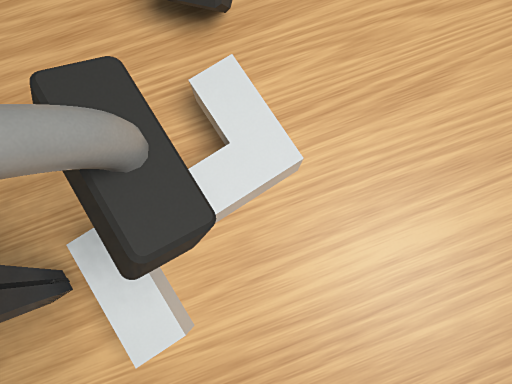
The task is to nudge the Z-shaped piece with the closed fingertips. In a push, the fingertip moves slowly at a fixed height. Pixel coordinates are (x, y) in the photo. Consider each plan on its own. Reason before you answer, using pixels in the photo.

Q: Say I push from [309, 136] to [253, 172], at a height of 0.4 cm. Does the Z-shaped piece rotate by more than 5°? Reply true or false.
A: Center of mass: [191, 204]
Looking along the push, its line passes 0.1 cm left of the center of mass.
That leaves almost no lever to turn it.
Answer: false

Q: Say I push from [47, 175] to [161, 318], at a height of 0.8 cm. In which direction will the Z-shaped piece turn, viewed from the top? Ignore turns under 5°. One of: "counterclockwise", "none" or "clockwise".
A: Center of mass: [191, 204]
Looking along the push, its line passes 5.1 cm right of the center of mass.
Pushing on the right turns it counterclockwise.
Answer: counterclockwise

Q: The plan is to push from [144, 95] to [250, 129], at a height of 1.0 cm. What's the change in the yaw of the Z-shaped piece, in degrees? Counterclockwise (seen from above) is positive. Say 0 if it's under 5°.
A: Center of mass: [191, 204]
Looking along the push, its line passes 5.1 cm left of the center of mass.
Pushing on the left turns it clockwise.
Answer: -20
